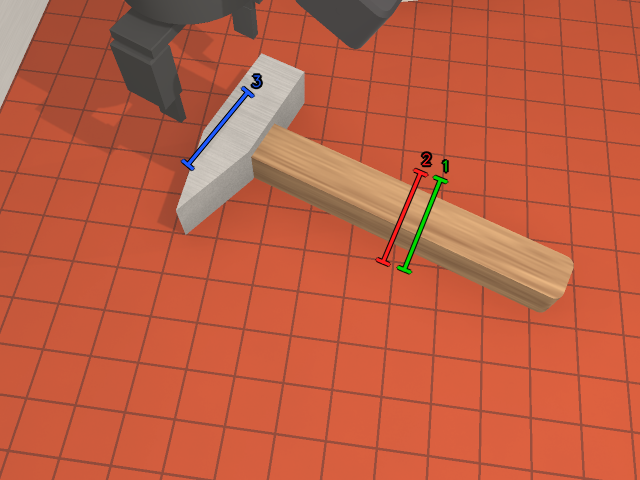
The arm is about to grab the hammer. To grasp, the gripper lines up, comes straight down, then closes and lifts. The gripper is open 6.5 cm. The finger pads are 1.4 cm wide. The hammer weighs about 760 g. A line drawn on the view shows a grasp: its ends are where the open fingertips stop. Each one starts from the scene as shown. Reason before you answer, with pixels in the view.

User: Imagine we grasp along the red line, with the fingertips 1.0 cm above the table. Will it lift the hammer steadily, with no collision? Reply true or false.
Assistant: Open fingertips: (383, 262) and (420, 172)
Way in: clear.
The fingers overlap it by 1.3 cm from their tips.
Width at the pads: 2.8 cm
Once gripped, the pads press on it about 5° from head-on.
Weight: about 760 g
Center of mass: (260, 140), 9.8 cm horizontally from the middle of where it's gripped
That's more twist than the pads can resist.
Answer: false

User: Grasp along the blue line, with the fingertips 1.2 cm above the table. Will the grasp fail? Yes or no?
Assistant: Open fingertips: (187, 164) and (247, 92)
Way in: a finger hits the hammer at (247, 72).
Answer: Yes
